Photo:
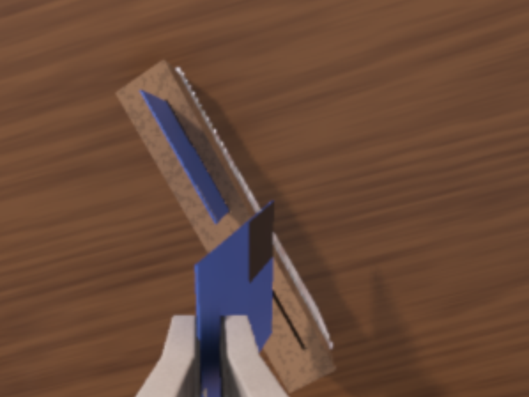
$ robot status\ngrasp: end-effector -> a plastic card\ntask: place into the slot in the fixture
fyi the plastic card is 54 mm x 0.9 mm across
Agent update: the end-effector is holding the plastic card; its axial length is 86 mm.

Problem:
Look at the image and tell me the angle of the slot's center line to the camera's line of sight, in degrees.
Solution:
13
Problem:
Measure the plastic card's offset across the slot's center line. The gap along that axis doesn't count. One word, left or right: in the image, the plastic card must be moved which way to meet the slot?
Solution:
right
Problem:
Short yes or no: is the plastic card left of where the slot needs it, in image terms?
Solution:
Yes
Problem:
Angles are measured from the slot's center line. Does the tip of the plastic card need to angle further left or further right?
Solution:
Further left
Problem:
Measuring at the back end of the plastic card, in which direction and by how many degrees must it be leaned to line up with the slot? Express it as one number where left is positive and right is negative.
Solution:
-13°
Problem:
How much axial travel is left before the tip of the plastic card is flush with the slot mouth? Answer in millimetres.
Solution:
Unclear from nearly end-on: about 16 to 46 mm. A look from the side would help.
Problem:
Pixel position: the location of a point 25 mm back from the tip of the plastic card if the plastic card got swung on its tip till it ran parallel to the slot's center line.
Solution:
x=271, y=281
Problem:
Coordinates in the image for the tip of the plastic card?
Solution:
x=272, y=269
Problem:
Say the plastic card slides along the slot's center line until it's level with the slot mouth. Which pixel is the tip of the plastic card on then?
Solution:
x=273, y=254
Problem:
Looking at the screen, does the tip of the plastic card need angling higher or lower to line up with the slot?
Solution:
Lower
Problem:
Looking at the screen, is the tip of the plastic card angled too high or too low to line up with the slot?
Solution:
Too high
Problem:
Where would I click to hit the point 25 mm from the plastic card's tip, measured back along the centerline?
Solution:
x=255, y=289
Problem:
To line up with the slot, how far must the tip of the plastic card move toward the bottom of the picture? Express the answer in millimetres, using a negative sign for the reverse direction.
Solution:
22
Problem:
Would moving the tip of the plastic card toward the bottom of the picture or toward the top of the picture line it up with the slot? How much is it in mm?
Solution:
22 mm down
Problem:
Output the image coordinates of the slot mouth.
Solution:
x=277, y=300
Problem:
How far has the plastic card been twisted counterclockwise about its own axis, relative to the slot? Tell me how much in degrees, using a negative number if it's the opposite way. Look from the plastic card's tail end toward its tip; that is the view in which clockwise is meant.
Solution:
-30
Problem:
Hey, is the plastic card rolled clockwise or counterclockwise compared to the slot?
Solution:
Clockwise
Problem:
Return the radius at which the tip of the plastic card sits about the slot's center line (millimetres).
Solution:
22
